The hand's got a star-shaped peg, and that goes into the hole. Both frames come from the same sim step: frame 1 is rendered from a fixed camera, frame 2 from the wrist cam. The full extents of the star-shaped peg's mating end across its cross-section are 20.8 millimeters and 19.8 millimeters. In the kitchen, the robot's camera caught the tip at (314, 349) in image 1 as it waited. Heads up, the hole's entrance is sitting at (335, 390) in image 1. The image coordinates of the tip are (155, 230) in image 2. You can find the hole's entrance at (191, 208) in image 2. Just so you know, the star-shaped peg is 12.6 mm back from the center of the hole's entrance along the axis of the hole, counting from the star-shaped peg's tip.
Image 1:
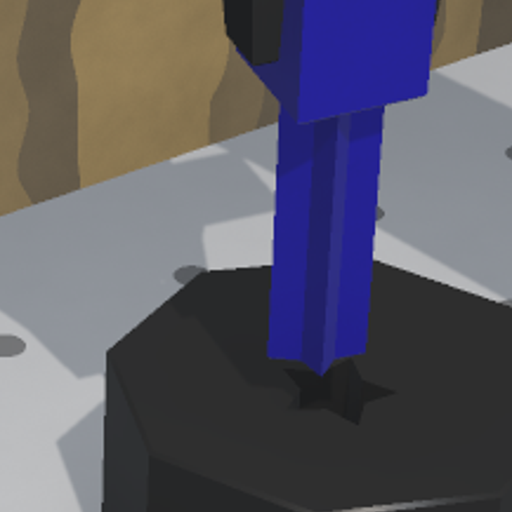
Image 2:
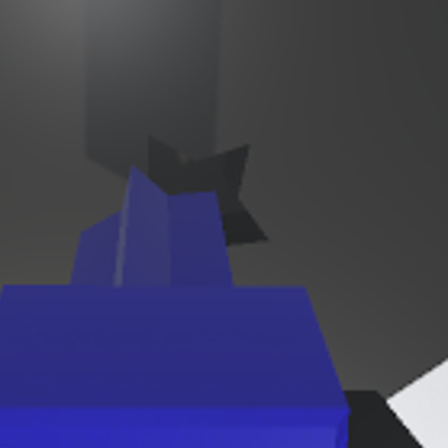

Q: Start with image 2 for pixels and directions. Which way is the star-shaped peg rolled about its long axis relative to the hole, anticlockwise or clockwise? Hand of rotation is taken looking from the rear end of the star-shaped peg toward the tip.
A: Clockwise

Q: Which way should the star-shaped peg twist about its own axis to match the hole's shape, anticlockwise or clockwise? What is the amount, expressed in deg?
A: 13 degrees anticlockwise

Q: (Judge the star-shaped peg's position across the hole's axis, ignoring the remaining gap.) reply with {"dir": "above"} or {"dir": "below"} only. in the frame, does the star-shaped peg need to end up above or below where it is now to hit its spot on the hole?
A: {"dir": "above"}

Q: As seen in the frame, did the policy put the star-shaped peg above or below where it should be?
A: Below

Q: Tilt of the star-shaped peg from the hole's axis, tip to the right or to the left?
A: Right

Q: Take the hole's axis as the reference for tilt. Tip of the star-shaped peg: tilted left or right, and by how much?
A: Right by 3°

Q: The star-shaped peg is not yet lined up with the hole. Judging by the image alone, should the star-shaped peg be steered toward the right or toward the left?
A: Toward the right

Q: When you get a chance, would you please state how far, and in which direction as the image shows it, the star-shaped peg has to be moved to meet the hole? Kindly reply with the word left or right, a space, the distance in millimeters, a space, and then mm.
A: right 6.5 mm

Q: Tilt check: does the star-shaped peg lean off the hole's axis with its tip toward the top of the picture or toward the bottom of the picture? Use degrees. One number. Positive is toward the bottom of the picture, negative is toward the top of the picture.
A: -3

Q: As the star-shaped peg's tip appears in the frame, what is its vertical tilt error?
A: Tip tilted up
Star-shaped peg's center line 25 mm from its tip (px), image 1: (320, 253)
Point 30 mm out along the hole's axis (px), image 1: (346, 272)
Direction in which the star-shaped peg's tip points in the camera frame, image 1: [-0.05, 0.73, 0.68]
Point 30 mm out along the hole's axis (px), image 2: (209, 251)
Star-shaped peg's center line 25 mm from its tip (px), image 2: (154, 282)
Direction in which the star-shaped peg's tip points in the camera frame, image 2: [-0.03, -0.32, 0.95]
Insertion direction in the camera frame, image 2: [-0.08, -0.26, 0.96]
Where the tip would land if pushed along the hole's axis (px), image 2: (150, 213)
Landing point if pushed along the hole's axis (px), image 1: (310, 398)

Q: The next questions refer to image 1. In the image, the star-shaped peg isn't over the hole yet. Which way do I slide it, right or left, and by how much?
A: Right, 5.3 mm

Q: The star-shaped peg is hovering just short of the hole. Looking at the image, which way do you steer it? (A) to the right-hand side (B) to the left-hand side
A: A
